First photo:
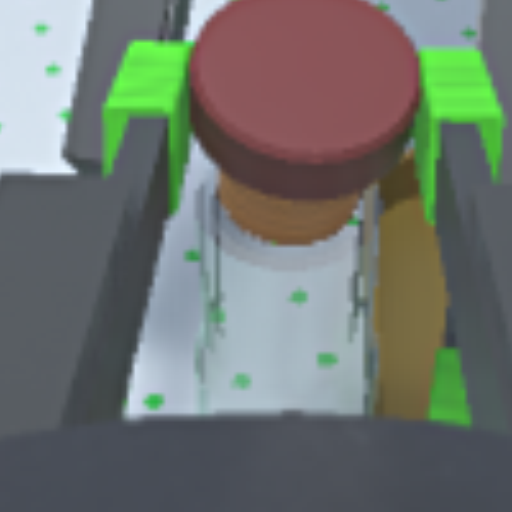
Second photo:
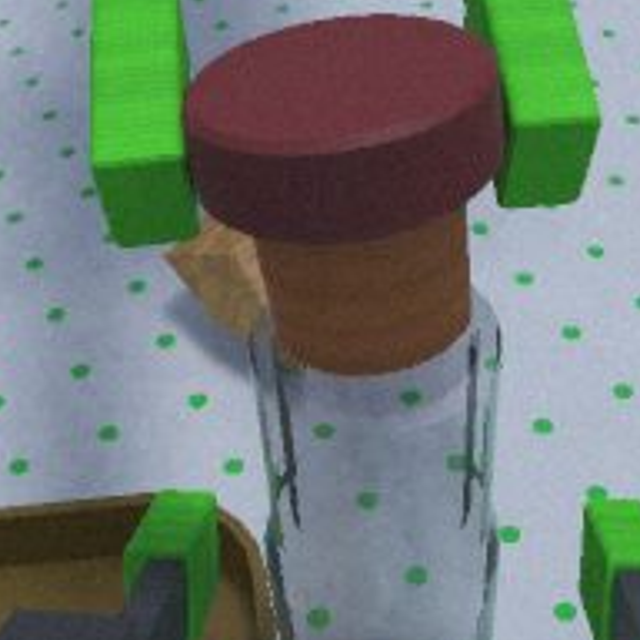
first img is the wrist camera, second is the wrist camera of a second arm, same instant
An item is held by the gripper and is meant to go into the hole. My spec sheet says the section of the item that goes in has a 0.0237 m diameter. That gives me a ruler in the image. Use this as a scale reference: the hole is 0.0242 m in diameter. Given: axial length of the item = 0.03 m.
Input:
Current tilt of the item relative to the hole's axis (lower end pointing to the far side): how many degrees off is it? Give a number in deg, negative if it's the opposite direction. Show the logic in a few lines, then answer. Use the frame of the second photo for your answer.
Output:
If it were straight, the item would be seen about 46° from end-on
It's seen about 56° from end-on
Its top leans 56 - 46 = 10° to the far side, so its lower end points to the near side
Answer: -10
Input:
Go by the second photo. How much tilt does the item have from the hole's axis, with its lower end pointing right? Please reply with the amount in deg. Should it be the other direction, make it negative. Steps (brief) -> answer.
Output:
Lower end at (374, 316)
30 mm back along its center line: (336, 75)
If it were straight, that would be at (366, 96)
The difference has a component of 30.4 px left
At about 9.94 px/mm, that's 30.4 / 9.94 = 3.1 mm
Its top leans asin(3.1 / 30) = 6° that way, so its lower end points right
Answer: 6
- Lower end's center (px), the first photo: (288, 187)
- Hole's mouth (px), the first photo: (288, 202)
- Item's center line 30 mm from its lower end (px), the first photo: (307, 65)
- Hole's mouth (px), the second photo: (375, 338)
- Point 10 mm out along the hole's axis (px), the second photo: (373, 274)
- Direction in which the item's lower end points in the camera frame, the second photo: [0.12, 0.82, 0.55]
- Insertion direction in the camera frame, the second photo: [0.02, 0.73, 0.68]
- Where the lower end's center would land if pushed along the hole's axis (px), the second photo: (375, 338)
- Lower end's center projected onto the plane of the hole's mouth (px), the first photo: (288, 202)
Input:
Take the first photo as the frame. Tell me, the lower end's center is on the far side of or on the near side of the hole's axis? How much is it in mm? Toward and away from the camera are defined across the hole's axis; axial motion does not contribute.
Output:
0.0 mm
